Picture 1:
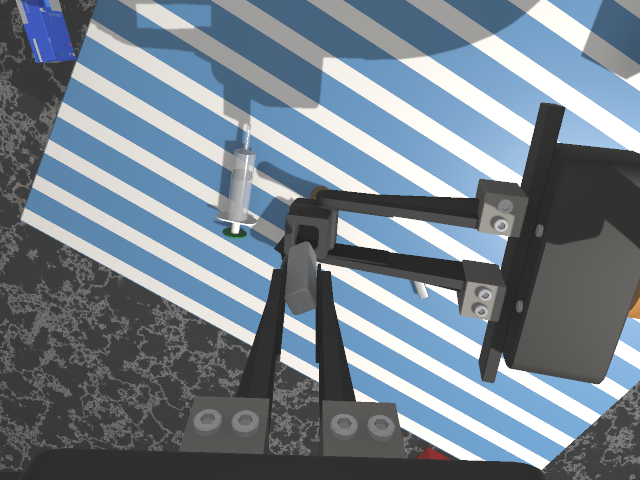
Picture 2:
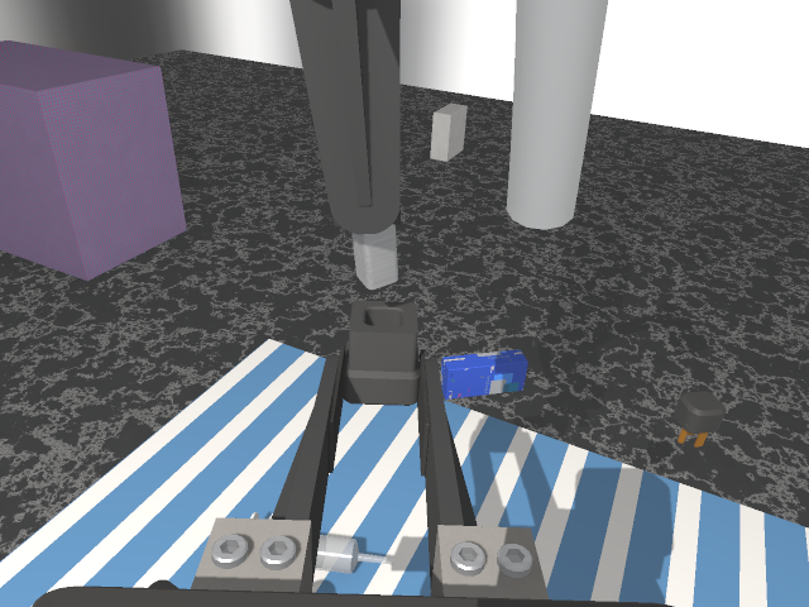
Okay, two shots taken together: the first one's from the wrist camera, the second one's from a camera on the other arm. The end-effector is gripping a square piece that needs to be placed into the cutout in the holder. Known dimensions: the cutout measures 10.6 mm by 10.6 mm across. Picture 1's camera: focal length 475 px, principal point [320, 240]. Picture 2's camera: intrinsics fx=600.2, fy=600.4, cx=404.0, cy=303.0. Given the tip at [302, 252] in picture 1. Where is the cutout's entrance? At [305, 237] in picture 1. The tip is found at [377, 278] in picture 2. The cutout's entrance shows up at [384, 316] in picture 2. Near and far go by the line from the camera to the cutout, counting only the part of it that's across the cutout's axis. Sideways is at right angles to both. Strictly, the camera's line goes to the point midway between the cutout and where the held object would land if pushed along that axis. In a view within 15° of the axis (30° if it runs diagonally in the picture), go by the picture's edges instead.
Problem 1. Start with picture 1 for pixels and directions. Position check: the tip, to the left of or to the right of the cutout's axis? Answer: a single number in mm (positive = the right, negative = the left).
2.4
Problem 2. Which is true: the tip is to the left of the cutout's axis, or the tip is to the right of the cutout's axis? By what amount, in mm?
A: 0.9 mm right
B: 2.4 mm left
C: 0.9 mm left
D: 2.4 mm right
D
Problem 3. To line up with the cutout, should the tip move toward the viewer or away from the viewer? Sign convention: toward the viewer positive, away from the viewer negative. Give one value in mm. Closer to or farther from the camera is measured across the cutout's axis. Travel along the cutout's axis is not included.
1.4
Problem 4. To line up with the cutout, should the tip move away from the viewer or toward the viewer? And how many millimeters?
toward, 1.4 mm
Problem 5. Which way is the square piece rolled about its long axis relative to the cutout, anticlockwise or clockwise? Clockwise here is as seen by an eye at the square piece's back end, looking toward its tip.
anticlockwise
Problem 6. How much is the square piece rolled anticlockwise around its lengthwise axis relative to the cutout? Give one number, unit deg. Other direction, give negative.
27
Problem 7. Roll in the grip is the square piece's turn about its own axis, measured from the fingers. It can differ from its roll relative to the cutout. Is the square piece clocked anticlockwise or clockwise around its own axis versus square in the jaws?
anticlockwise
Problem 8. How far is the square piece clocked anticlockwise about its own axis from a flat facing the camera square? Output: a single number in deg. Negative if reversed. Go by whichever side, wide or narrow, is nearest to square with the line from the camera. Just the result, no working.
27
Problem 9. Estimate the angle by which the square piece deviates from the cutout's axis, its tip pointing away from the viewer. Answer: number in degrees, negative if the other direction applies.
-1
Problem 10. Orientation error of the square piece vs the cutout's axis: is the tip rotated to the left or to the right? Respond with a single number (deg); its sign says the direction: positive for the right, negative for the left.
-13
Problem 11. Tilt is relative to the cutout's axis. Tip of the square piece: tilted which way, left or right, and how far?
13° to the left
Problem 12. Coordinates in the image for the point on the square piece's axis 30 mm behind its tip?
[300, 293]
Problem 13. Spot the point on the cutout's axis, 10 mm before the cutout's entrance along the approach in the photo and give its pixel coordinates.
[300, 245]
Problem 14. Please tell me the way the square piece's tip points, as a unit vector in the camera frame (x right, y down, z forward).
[-0.01, -0.46, 0.89]
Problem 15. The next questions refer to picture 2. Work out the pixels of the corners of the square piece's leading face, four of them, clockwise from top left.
[357, 275], [384, 266], [398, 281], [370, 291]
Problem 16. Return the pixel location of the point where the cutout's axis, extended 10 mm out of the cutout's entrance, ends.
[385, 284]
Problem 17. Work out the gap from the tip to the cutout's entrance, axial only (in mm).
12.5 mm
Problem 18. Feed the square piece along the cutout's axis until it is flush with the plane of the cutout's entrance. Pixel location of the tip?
[376, 318]
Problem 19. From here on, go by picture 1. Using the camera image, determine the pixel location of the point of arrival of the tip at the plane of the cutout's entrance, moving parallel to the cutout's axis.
[308, 242]
